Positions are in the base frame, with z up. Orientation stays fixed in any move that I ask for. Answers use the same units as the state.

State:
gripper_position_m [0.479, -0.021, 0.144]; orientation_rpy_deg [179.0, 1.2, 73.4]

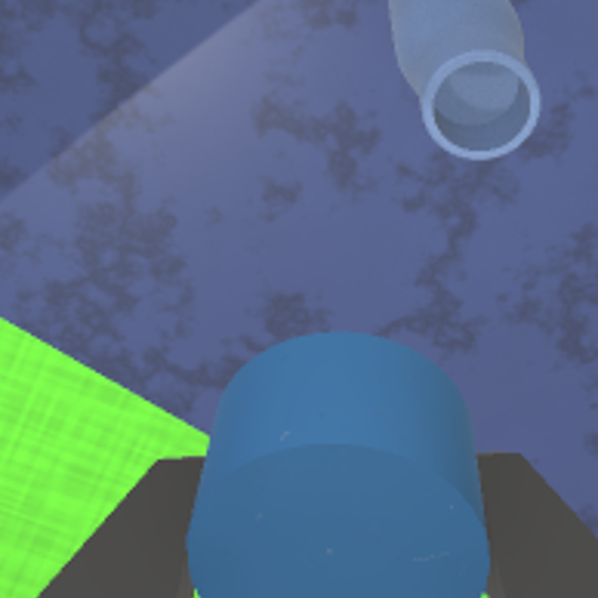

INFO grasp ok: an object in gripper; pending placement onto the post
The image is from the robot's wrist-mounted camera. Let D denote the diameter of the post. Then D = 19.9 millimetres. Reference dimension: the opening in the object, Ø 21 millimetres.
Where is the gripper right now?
[0.479, -0.021, 0.144]
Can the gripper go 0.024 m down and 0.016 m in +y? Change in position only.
[0.000, 0.016, -0.024]
